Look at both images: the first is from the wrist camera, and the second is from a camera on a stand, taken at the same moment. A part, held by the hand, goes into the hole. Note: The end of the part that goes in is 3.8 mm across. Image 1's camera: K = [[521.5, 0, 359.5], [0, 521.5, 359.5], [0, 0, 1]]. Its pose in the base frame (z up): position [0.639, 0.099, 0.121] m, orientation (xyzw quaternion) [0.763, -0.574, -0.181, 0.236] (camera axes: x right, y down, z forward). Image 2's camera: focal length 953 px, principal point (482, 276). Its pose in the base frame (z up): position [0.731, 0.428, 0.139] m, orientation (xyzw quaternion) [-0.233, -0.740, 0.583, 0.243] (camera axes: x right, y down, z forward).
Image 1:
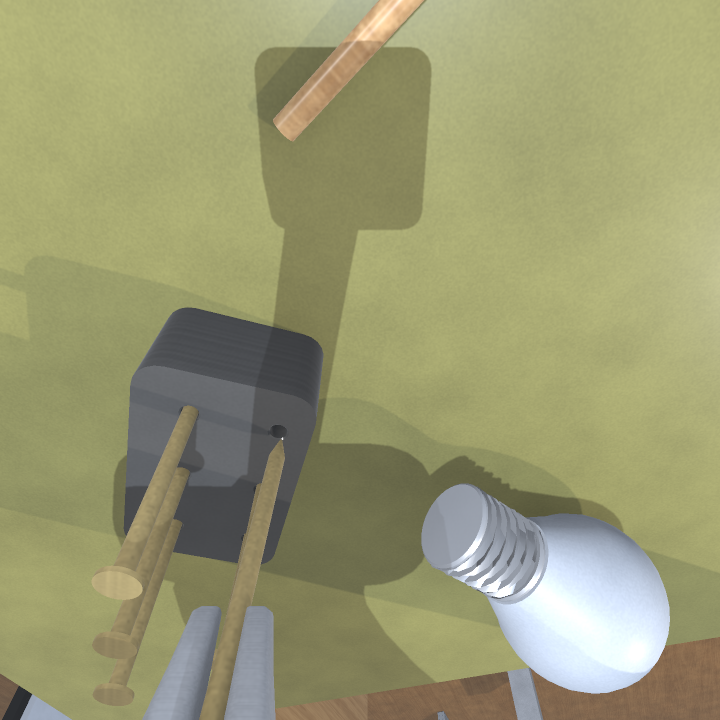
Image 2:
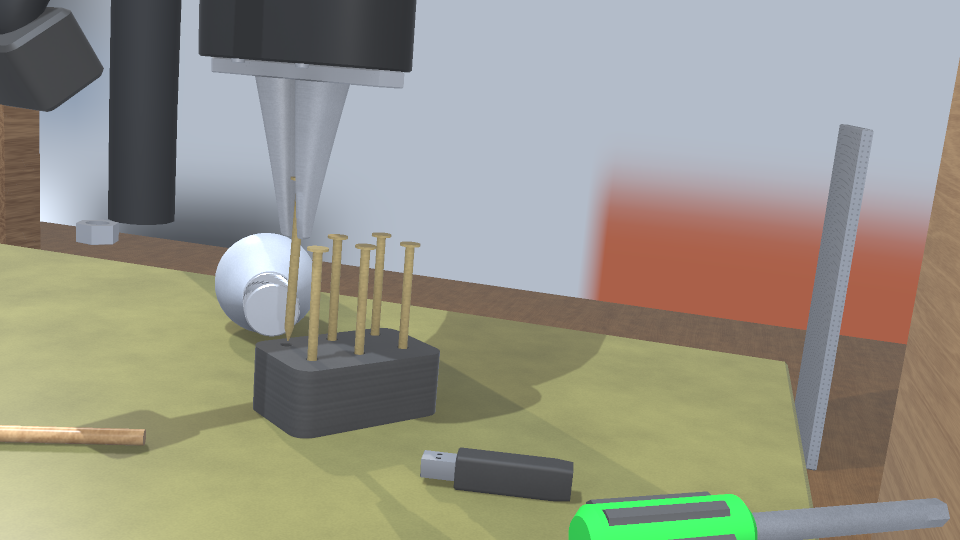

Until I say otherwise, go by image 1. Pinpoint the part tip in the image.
(281, 440)
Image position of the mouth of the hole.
(278, 432)
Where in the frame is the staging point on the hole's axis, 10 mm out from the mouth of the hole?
(272, 462)
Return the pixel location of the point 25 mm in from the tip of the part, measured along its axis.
(260, 525)
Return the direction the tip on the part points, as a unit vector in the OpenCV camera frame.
[0.05, -0.57, 0.82]
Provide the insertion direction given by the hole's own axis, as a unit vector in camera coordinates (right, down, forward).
[0.00, -0.57, 0.82]
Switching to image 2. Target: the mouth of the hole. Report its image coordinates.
(286, 344)
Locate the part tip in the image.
(287, 341)
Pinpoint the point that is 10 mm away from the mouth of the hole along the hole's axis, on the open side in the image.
(287, 320)
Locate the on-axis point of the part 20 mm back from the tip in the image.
(291, 293)
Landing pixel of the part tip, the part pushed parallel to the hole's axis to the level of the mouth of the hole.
(287, 343)
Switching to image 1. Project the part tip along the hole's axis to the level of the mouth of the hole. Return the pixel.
(281, 437)
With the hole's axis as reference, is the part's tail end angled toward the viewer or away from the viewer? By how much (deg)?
Away, 1 degree
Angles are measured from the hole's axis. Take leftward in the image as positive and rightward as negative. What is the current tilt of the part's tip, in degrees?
-2°
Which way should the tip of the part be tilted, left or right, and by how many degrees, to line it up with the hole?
Left, 2 degrees
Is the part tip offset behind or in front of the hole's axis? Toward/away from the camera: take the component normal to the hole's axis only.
Behind
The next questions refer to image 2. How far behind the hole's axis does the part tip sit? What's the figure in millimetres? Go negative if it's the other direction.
1.6
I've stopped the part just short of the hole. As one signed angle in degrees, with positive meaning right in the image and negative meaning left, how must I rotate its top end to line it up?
-2°
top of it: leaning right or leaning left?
right
